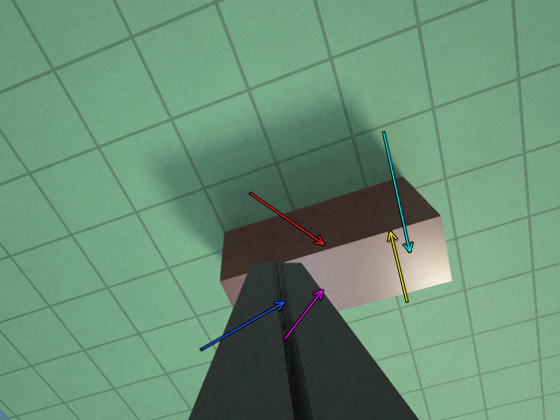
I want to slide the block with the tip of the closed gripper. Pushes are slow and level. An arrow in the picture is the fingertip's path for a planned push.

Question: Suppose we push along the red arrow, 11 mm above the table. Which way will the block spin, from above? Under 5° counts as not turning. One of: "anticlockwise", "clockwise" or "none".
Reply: anticlockwise
